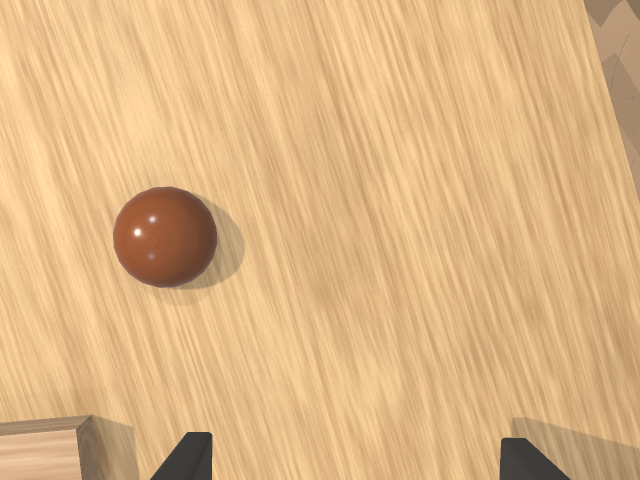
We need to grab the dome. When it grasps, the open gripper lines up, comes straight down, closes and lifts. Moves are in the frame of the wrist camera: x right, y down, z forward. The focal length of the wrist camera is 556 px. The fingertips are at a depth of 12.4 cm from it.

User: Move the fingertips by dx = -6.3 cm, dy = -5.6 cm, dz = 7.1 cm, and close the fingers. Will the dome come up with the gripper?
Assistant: Yes.
